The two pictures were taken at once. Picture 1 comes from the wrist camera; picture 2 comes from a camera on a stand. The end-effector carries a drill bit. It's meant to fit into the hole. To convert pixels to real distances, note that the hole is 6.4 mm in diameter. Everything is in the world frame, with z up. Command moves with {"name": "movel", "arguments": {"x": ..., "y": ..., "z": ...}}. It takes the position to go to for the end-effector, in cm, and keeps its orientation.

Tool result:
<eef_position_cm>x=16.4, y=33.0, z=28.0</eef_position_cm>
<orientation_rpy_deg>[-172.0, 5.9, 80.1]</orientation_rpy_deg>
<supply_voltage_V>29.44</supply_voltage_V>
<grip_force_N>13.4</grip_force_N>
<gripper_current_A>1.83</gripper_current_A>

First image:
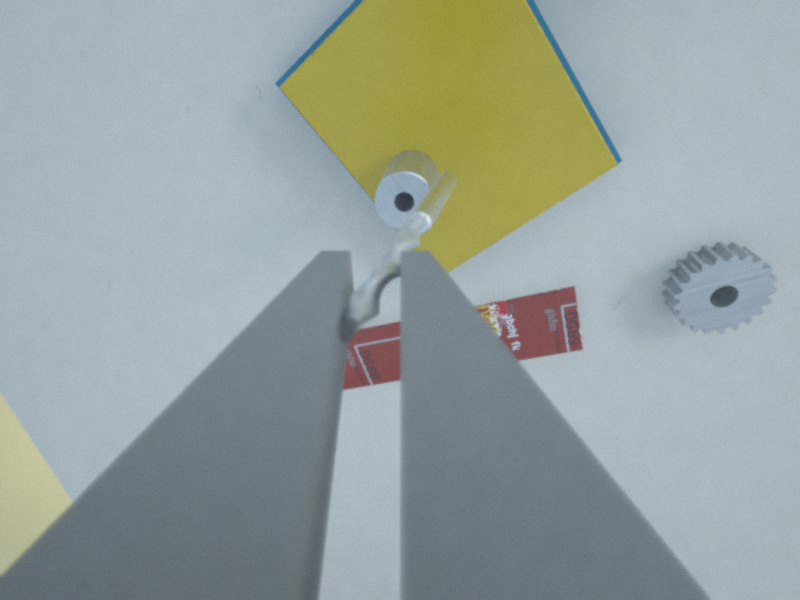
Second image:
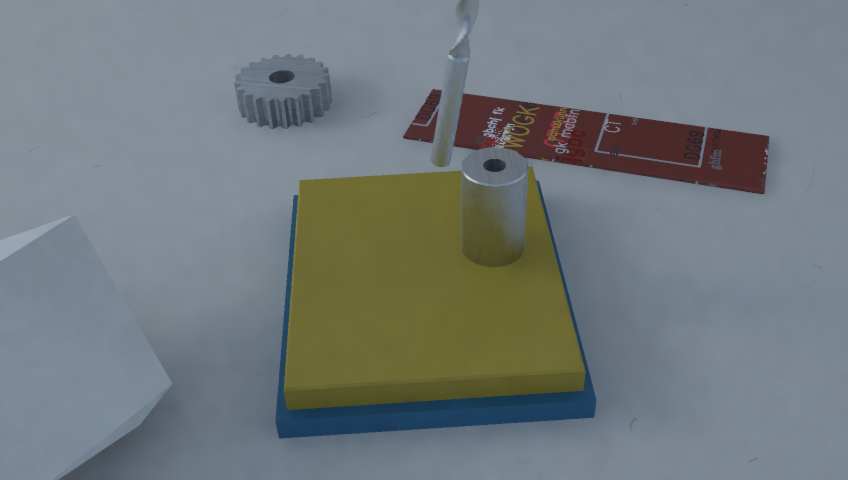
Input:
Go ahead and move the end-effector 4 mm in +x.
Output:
{"name": "movel", "arguments": {"x": 16.8, "y": 33.0, "z": 28.0}}
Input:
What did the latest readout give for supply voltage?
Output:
29.44 V
